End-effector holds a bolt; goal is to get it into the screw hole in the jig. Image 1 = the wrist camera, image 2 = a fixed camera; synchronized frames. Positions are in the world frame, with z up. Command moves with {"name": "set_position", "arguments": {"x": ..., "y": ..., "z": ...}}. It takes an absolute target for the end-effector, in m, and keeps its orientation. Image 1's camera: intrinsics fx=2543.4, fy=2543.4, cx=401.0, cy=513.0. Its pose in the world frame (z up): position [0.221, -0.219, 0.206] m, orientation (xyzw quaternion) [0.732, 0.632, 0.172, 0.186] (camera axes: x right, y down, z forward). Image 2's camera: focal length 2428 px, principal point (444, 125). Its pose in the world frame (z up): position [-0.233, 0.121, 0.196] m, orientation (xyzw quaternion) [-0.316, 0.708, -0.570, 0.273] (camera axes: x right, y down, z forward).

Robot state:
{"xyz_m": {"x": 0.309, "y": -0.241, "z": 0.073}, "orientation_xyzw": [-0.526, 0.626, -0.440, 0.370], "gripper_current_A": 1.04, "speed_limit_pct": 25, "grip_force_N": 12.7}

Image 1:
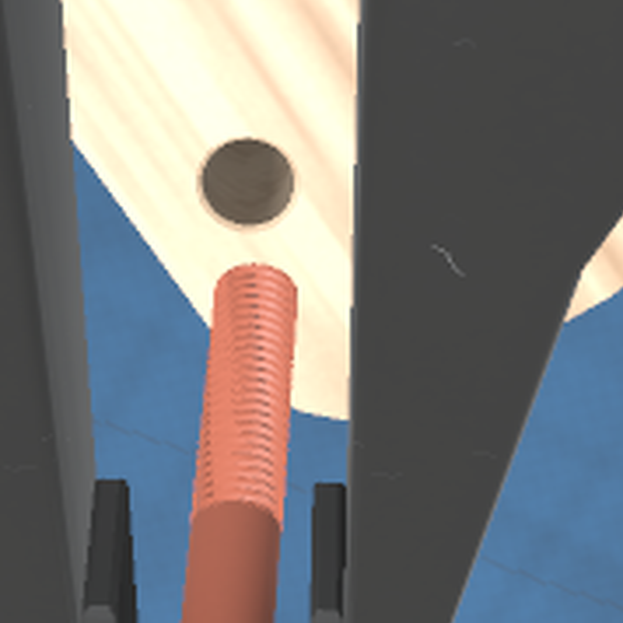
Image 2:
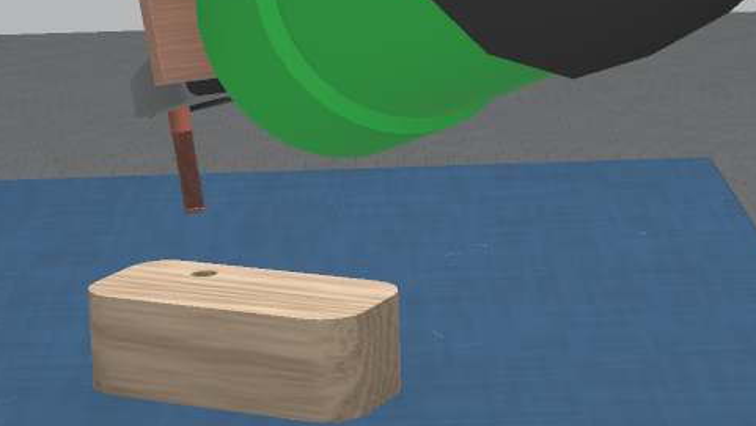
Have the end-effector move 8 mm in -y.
{"name": "set_position", "arguments": {"x": 0.309, "y": -0.249, "z": 0.073}}

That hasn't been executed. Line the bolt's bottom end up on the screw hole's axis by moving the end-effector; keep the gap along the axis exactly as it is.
{"name": "set_position", "arguments": {"x": 0.308, "y": -0.242, "z": 0.073}}

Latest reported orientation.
[-0.526, 0.626, -0.440, 0.370]
